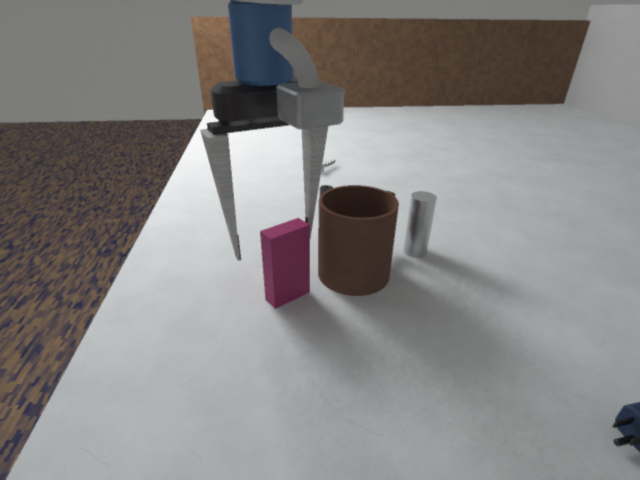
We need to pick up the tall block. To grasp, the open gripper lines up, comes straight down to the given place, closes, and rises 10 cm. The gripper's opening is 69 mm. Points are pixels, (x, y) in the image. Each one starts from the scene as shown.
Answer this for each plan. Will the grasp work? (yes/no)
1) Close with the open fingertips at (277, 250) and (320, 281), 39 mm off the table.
yes
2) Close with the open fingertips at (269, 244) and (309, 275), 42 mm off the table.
yes
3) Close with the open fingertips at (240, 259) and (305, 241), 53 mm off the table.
no
